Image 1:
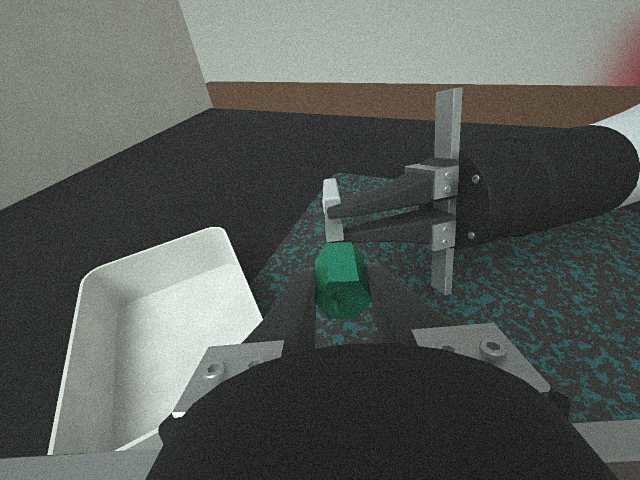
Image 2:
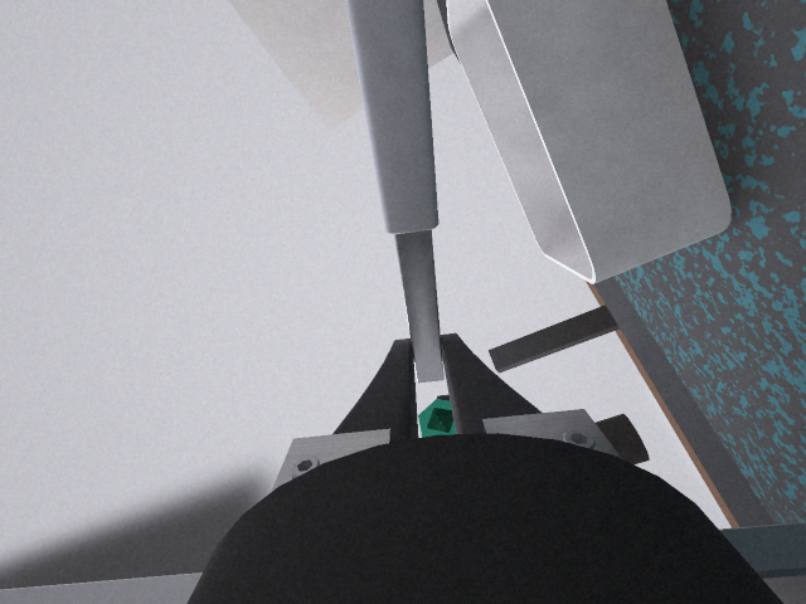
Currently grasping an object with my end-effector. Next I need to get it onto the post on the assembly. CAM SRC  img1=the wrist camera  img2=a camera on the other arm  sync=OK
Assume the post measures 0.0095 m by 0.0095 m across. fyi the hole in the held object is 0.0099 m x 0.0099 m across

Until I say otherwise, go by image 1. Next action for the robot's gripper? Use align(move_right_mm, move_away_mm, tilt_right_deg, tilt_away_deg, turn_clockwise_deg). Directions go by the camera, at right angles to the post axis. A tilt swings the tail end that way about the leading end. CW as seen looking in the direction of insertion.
align(-1.0, -2.4, 0, -11, 25)
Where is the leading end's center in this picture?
x=338, y=259
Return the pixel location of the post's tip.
x=334, y=233
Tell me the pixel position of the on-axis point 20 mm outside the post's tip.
x=335, y=246
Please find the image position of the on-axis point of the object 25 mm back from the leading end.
x=343, y=298
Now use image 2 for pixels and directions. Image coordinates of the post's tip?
x=429, y=371
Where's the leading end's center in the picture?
x=441, y=419
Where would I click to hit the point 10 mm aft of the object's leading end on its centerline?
x=447, y=432
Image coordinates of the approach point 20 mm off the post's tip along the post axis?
x=433, y=404
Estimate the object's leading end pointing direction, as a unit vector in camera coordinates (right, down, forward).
[-0.30, -0.74, -0.60]
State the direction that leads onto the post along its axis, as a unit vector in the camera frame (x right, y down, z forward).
[-0.13, -0.77, -0.62]
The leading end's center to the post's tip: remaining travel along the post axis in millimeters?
30 mm
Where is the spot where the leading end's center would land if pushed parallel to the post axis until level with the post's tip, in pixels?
x=436, y=372
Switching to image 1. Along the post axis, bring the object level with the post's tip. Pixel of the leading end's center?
x=336, y=236
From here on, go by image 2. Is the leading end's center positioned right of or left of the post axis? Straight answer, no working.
right
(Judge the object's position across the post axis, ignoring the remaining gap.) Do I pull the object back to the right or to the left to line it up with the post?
left
